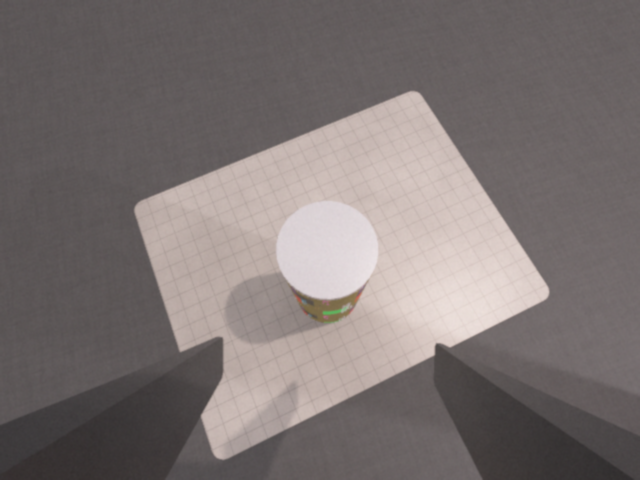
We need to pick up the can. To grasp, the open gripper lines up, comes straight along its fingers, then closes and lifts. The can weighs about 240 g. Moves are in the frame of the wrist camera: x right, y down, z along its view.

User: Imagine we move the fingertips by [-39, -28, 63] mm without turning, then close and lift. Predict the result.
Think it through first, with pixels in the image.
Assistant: Open fingertips: [185, 273] and [332, 277]
Their height above the table: 110 mm
Way in: a finger hits the can at [336, 298].
Answer: A finger hits the can on the way in.
